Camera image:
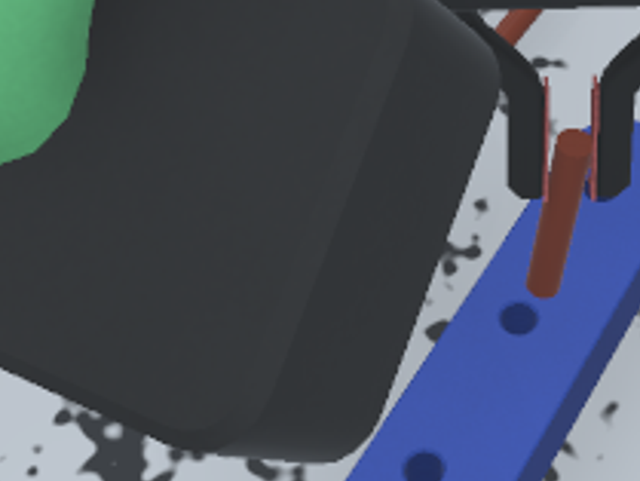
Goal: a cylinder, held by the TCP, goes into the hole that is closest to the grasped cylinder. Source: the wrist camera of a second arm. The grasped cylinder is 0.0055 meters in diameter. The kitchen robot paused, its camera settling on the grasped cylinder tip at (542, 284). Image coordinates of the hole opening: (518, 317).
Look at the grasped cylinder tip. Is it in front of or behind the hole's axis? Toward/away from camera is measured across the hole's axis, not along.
in front

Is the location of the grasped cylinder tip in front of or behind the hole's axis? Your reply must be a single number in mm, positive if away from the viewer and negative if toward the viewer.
-1.1

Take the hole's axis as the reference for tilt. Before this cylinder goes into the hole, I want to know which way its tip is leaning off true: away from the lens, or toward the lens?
Toward the lens

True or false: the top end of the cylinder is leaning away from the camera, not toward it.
True

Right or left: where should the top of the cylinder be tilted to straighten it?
left

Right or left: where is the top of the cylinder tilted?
right

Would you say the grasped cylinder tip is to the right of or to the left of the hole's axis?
right

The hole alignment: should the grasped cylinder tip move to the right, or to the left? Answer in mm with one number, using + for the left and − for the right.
3.7
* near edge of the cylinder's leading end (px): (542, 298)
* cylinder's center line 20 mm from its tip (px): (561, 202)
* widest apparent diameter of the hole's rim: 36 px
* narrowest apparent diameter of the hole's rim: 31 px
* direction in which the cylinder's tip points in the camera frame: [-0.13, 0.72, 0.68]
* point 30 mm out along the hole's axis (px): (521, 208)
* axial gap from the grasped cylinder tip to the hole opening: 11.6 mm
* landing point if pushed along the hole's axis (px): (541, 324)
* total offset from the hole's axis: 3.8 mm
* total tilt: 7°
